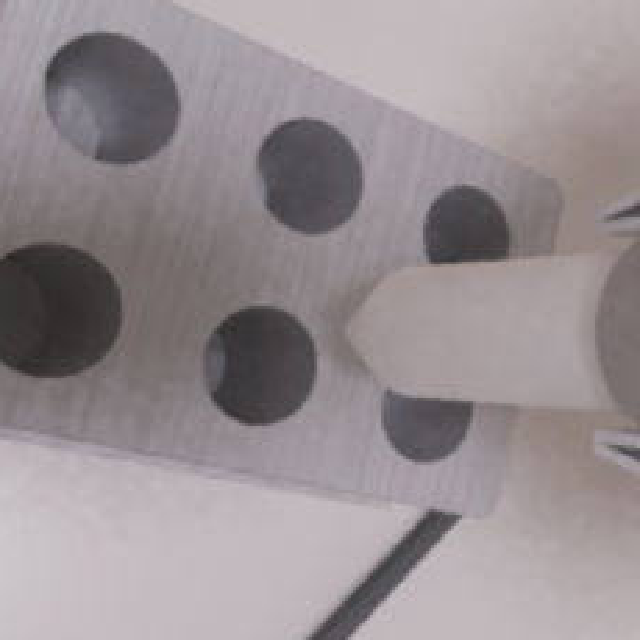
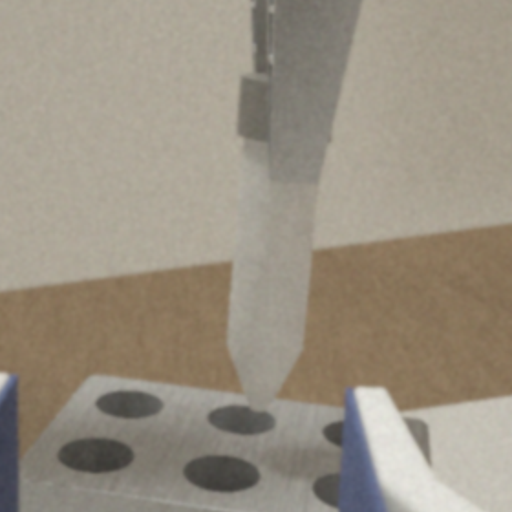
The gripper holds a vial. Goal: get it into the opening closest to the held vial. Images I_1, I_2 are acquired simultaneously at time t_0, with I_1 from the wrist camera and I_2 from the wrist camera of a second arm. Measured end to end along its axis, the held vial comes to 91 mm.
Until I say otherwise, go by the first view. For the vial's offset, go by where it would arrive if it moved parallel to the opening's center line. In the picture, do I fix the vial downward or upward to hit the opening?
Fix it downward in the picture.
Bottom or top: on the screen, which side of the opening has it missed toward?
top
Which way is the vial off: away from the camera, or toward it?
away
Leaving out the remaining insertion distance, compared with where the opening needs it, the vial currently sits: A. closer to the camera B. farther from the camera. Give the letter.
B
